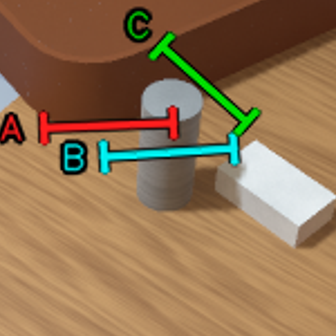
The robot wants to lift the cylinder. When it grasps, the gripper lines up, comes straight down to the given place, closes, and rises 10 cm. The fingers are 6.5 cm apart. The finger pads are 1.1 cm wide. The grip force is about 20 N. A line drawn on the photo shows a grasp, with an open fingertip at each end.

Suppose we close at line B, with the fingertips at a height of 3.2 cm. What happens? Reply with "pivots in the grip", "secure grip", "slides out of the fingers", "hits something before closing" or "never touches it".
secure grip
